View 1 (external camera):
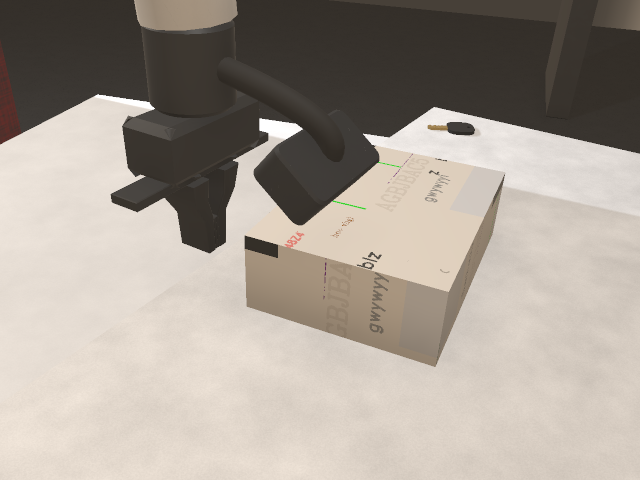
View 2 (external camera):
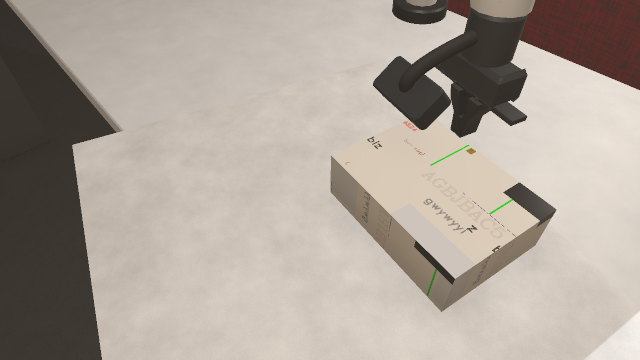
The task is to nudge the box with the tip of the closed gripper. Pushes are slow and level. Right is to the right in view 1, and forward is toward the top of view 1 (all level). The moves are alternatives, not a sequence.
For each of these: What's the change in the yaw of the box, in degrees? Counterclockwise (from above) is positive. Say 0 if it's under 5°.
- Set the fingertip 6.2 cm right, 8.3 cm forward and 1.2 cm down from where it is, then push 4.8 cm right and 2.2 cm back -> -17
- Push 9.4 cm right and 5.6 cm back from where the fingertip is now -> 36
